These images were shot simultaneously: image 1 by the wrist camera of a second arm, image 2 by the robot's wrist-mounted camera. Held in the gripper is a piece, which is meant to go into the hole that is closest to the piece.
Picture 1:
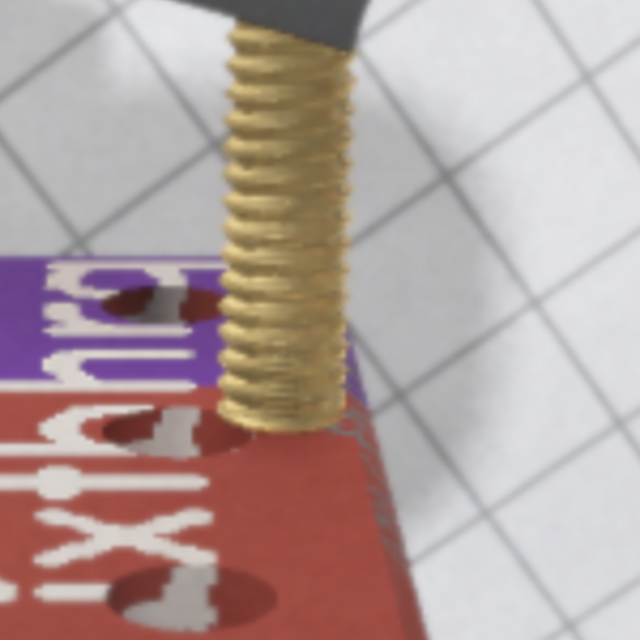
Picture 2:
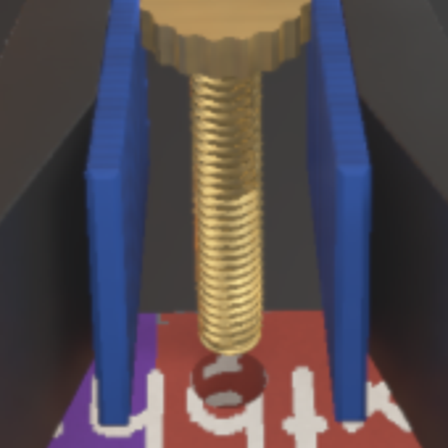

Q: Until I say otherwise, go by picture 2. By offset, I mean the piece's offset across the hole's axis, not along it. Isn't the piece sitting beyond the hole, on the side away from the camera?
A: Yes

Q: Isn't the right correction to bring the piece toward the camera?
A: Yes
